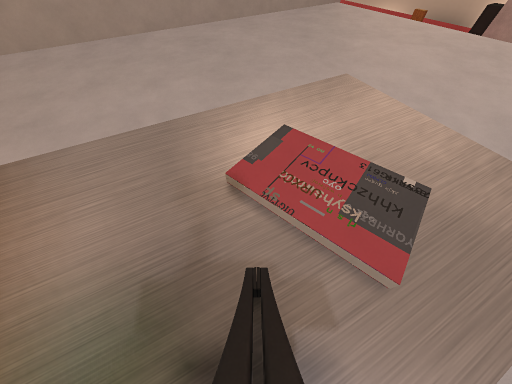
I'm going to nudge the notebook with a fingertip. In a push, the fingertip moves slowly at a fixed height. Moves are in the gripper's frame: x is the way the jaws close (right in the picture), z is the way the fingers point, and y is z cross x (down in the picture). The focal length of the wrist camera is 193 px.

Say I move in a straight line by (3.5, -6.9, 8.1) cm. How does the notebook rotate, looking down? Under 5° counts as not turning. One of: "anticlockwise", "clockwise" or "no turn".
clockwise
